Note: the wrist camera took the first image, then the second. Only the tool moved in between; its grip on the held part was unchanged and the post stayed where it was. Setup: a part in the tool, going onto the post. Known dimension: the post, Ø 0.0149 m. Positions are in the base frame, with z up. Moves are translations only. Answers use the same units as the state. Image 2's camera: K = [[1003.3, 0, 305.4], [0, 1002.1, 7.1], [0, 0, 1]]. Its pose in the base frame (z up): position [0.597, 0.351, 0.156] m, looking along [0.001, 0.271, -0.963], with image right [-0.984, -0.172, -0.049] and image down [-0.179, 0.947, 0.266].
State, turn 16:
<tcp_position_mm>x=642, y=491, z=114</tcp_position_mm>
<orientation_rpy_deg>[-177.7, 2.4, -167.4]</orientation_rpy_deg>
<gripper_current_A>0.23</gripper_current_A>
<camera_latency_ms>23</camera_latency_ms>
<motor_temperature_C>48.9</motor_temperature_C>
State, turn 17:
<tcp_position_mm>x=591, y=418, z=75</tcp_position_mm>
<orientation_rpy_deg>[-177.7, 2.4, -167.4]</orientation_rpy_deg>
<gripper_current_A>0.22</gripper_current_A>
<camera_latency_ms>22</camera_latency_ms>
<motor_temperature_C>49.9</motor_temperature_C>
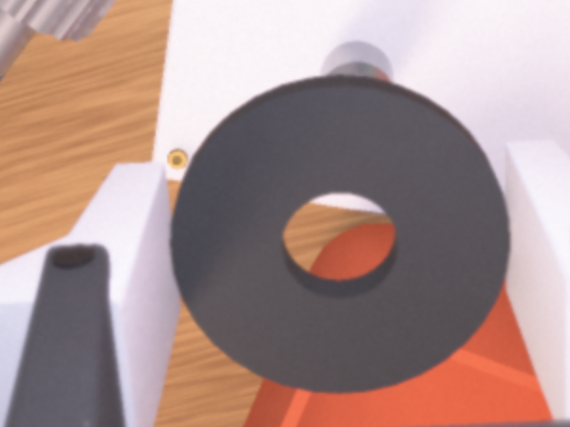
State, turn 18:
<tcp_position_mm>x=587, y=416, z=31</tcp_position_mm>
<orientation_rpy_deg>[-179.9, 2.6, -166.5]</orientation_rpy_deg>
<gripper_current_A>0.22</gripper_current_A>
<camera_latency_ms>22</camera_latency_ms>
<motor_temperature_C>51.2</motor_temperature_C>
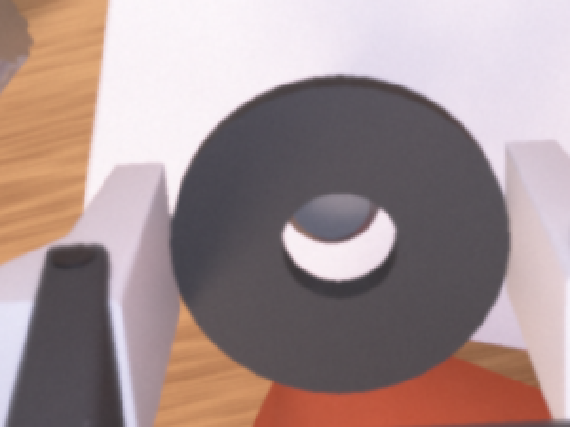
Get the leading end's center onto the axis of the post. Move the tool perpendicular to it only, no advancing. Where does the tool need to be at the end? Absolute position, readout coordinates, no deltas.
x=588, y=416, z=31
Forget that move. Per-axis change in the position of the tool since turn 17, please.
x=-4, y=-2, z=-44
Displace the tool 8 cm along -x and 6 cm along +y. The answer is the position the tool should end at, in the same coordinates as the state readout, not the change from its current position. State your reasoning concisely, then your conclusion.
Now at x=587, y=416, z=31
Move by x=-80, y=60, z=0
x: 587 - 80 = 507
y: 416 + 60 = 476
z: 31 + 0 = 31
=> x=507, y=476, z=31
